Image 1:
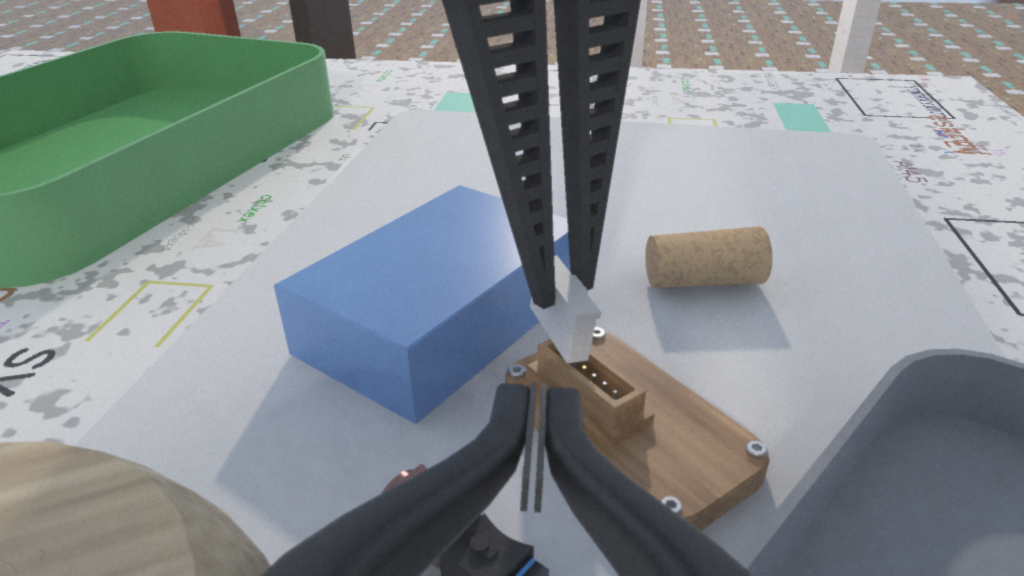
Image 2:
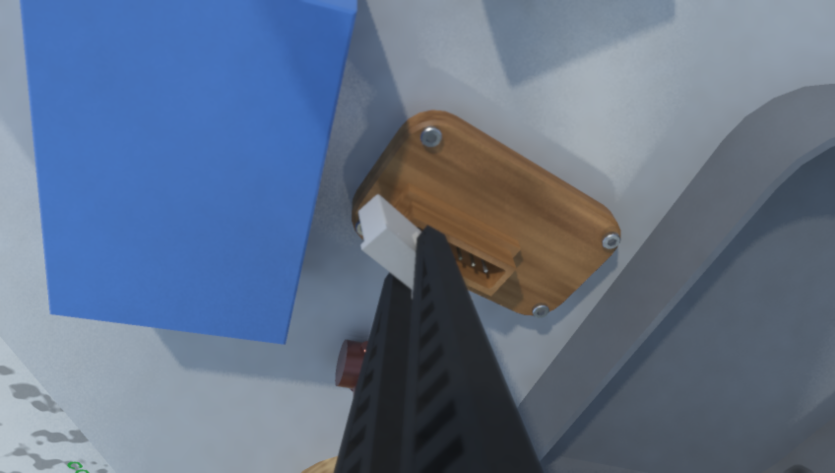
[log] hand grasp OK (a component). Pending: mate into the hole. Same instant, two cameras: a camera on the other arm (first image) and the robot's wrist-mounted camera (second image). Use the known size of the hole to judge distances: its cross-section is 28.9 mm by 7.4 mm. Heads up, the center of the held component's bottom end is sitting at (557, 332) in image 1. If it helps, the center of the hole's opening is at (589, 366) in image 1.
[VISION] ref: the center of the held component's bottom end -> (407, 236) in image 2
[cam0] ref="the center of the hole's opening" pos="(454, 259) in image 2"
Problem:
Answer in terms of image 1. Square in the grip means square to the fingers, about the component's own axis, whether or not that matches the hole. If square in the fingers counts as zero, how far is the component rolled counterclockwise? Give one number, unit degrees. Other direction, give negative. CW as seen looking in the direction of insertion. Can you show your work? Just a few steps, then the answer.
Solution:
Across its leading end, its midline runs from (546, 333) to (568, 331)
Square in the fingers, that would run from (548, 335) to (566, 329)
So it's rolled about 16° clockwise
Final answer: -16

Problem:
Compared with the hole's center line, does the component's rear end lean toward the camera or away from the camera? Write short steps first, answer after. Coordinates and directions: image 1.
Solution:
Leading end at (557, 332)
10 mm back along its center line: (562, 303)
If it were straight, that would be at (558, 303)
The difference has a component of 0.5 px away from the camera
At about 2.01 px/mm, that's 0.5 / 2.01 = 0.2 mm
Its rear end leans asin(0.2 / 10) = 1° that way, so its leading end points toward the camera
Final answer: away

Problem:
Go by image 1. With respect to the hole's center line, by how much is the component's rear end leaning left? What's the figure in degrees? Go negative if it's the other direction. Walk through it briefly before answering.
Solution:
Leading end at (557, 332)
10 mm back along its center line: (562, 303)
If it were straight, that would be at (558, 303)
The difference has a component of 4.4 px right
At about 3.6 px/mm, that's 4.4 / 3.6 = 1.2 mm
Its rear end leans asin(1.2 / 10) = 7° that way, so its leading end points left
Final answer: -7

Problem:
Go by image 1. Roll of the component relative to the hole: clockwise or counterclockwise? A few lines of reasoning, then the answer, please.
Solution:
Across its leading end, its midline runs from (546, 333) to (568, 331)
Matched to the hole, that would run from (548, 335) to (566, 329)
So it's rolled about 15° clockwise
Final answer: clockwise

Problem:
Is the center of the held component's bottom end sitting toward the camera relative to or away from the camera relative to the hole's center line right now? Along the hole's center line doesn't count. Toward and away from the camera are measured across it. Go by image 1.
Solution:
away

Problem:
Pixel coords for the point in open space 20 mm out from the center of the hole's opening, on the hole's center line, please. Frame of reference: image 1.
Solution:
(592, 305)

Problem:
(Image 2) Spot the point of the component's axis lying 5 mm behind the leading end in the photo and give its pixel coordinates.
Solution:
(411, 247)

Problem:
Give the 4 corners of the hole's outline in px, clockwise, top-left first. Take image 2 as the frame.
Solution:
(415, 225), (507, 271), (490, 289), (399, 246)

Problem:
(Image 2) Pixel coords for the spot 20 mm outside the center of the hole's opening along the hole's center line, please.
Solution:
(465, 313)

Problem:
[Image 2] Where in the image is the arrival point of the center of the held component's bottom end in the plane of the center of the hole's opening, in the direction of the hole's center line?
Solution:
(407, 231)

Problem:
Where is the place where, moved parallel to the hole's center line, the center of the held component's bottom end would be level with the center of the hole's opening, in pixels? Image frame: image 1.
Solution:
(557, 338)

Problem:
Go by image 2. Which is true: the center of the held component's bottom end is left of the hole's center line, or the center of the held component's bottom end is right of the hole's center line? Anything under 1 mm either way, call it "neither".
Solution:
left

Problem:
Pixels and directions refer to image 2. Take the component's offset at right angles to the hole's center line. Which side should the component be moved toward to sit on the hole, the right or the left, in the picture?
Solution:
right

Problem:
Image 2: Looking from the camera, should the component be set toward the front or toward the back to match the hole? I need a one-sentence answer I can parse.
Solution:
It should be set toward the back.

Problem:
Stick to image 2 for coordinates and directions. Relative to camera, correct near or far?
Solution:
Far
